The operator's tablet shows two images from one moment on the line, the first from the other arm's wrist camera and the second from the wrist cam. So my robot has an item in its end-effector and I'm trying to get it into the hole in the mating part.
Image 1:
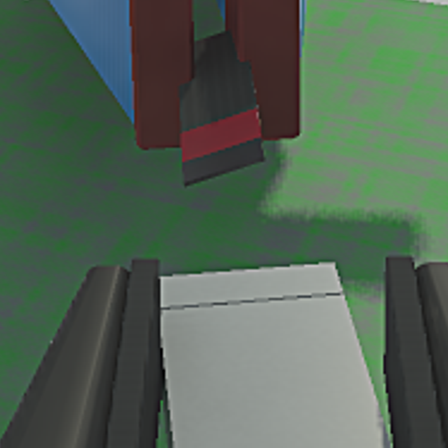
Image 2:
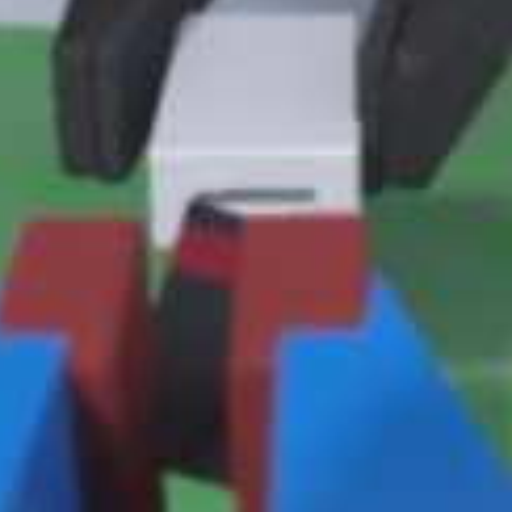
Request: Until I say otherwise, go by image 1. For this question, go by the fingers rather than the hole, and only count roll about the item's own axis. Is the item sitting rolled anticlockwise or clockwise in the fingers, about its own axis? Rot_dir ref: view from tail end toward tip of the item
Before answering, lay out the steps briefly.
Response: Across its tip, its midline runs from (184, 185) to (264, 158)
Square in the fingers, that would run from (181, 173) to (267, 169)
So it's rolled about 18° clockwise
=> clockwise
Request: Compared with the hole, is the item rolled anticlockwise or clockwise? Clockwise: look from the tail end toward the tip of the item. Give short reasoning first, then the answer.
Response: Across its tip, its midline runs from (184, 185) to (264, 158)
Matched to the hole, that would run from (181, 173) to (267, 169)
So it's rolled about 18° clockwise
=> clockwise
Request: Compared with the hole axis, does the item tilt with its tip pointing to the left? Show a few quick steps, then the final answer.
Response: Tip at (224, 171)
30 mm back along its center line: (211, 40)
If it were straight, that would be at (196, 42)
The difference has a component of 14.5 px to the right
At about 8.75 px/mm, that's 14.5 / 8.75 = 1.7 mm
Its tail end leans asin(1.7 / 30) = 3° that way, so its tip points to the left
=> yes
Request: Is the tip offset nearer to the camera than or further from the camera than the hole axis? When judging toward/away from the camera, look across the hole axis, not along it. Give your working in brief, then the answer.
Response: Image 1: tip at (224, 171), hole at (244, 306)
Image 2: tip at (246, 218), hole at (255, 200)
Let g be the gap along the axis, d the offset away from image 1's camera, and s the offset to the right in image 1
s ≈ 0.7 mm
In image 1 it looks 12.8 mm out along the axis: 0.57 g - 0.82 d = 12.8
In image 2 it looks 1.3 mm out along the axis: 0.41 g + 0.91 d - 0.05 s = 1.3
Solving: g = 14.9 mm, d = -5.2 mm
=> nearer
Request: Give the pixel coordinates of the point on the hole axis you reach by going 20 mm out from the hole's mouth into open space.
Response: (221, 192)
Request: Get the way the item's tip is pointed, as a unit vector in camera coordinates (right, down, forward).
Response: [0.07, 0.32, -0.94]
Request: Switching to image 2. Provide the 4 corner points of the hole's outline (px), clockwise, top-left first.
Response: (196, 193), (313, 192), (314, 206), (197, 207)
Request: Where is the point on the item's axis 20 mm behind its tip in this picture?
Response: (213, 368)
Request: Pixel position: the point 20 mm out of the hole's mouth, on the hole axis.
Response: (244, 325)
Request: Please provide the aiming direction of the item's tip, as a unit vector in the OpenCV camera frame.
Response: [-0.07, -0.45, 0.89]
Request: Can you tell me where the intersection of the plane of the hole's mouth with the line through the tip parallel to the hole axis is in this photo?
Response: (255, 135)
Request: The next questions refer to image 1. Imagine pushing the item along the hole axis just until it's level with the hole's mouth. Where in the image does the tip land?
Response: (242, 255)
